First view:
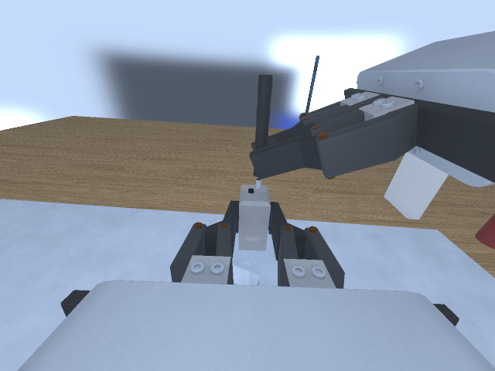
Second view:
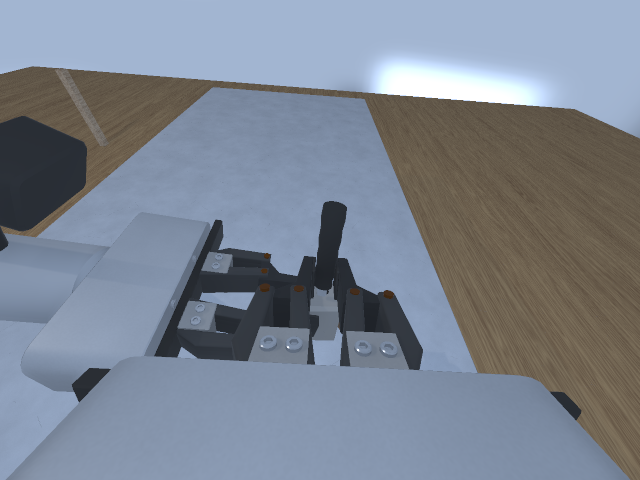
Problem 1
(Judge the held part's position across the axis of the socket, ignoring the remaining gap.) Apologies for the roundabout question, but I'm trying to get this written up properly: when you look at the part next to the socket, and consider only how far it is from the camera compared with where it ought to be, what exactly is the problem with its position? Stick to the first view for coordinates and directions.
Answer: It's too close to the camera

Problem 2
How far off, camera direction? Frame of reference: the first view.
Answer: 1.5 mm too close to the camera.

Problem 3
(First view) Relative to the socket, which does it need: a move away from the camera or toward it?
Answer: away

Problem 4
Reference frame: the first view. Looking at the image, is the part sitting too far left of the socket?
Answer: No

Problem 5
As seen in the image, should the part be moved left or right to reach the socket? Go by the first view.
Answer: Left

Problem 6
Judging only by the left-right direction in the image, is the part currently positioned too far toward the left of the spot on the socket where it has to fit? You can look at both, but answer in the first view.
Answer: No
